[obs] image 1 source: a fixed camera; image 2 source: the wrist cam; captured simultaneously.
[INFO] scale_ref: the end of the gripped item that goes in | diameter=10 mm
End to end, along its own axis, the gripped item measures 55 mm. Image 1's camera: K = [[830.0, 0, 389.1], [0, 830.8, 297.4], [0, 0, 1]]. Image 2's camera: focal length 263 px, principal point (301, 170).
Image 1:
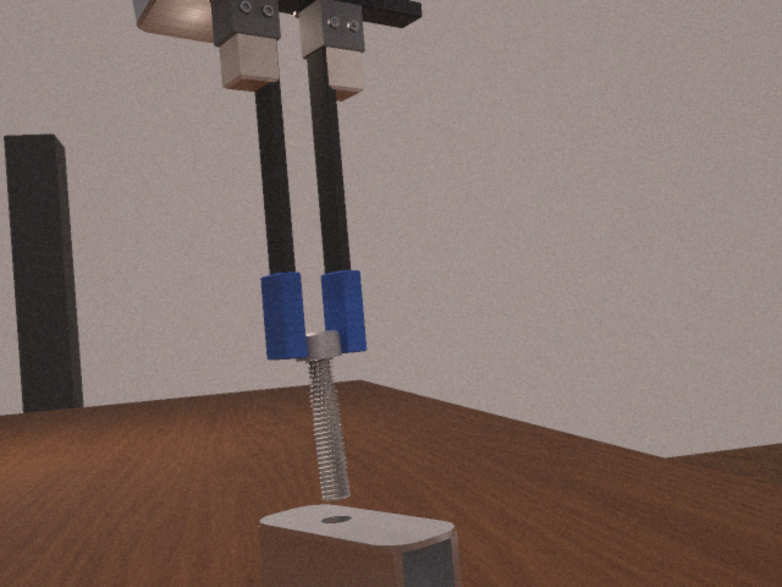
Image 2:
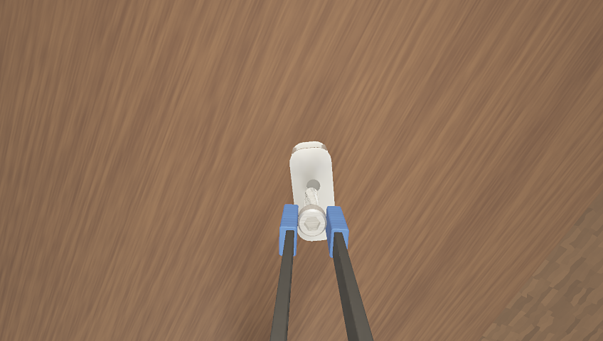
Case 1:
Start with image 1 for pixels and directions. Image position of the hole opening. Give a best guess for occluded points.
(336, 519)
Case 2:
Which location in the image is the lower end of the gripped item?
(336, 497)
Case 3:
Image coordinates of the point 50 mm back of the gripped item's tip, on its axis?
(317, 347)
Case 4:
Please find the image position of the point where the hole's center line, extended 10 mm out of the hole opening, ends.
(333, 489)
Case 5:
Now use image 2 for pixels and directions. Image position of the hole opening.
(313, 185)
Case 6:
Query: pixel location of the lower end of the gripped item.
(311, 194)
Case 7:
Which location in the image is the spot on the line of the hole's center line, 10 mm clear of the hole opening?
(313, 190)
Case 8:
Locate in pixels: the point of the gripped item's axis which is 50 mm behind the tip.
(312, 220)
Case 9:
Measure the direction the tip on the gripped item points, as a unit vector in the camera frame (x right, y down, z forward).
[0.03, -0.20, 0.98]
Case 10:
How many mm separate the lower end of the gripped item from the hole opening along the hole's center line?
8.0 mm
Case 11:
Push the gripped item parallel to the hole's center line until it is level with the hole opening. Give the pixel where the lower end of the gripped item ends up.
(311, 190)
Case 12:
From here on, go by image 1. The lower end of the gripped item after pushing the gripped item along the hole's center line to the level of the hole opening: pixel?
(338, 521)
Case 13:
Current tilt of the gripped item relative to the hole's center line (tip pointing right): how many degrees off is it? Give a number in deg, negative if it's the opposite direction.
2
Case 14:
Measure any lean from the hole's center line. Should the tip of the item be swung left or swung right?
It should be swung left.
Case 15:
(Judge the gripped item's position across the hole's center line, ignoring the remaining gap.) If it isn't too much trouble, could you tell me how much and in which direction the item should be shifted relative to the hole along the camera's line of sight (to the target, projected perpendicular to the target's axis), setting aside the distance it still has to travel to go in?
3.9 mm away from the camera
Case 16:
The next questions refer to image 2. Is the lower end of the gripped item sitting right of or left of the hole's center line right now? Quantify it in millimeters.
Left, 1.9 mm
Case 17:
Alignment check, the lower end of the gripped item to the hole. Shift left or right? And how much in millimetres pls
Right, 1.9 mm
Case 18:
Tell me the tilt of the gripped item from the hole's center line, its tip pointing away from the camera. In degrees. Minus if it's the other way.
3
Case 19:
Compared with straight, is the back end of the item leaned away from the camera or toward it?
Toward the camera
